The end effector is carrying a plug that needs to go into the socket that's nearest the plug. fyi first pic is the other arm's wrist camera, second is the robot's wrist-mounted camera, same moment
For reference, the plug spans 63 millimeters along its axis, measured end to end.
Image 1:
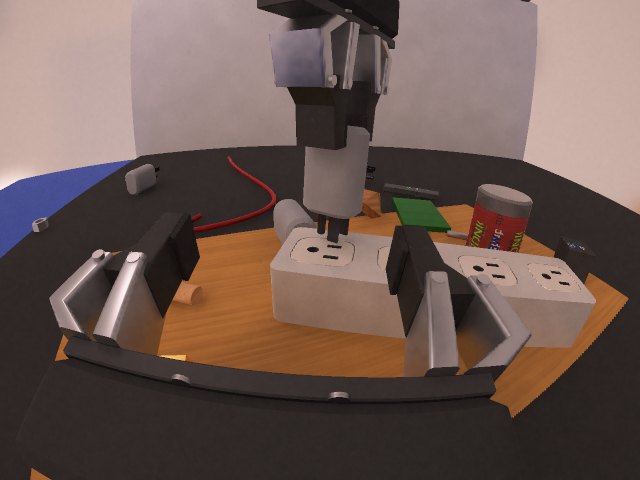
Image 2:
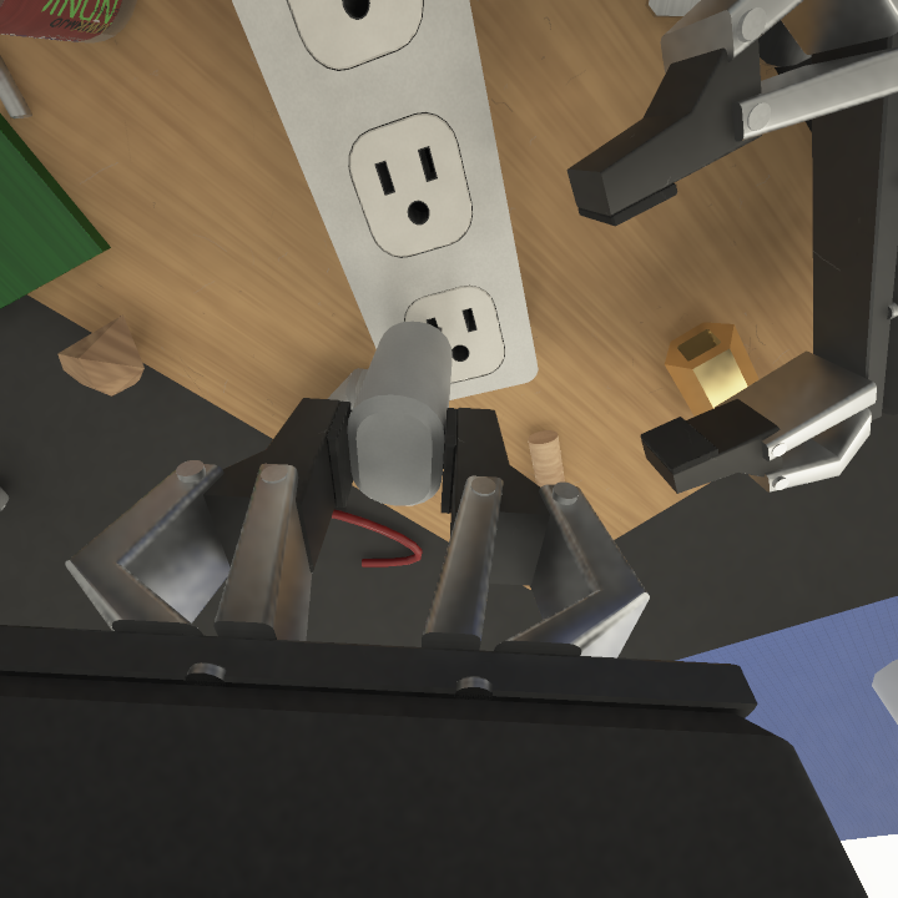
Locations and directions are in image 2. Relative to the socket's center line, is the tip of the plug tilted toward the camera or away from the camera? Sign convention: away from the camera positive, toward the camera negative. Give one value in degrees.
1
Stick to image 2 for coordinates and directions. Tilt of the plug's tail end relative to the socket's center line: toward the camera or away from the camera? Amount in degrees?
toward, 1°
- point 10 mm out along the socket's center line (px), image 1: (324, 234)
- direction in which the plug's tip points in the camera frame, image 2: [0.04, -0.60, 0.80]
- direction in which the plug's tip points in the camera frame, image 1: [-0.07, 0.89, 0.45]
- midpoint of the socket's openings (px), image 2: (455, 338)
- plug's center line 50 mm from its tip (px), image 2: (401, 430)
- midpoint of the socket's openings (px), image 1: (323, 250)
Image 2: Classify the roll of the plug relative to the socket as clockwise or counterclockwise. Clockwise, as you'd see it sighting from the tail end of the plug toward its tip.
clockwise
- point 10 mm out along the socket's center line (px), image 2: (455, 351)
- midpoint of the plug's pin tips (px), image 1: (329, 235)
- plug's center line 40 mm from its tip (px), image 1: (335, 168)
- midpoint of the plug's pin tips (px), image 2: (420, 348)
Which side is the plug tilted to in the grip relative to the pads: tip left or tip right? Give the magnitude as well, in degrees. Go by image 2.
right, 1°
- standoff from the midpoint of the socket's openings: 3.8 mm
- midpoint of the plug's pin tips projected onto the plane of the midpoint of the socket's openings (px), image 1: (329, 241)
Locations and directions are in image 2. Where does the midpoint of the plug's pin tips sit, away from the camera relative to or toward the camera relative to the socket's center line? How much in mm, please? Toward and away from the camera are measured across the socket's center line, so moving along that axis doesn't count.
away, 3.3 mm
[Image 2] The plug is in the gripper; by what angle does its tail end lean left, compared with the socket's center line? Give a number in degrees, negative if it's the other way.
1
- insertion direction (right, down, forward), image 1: [-0.04, 0.89, 0.46]
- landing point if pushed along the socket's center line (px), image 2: (421, 343)
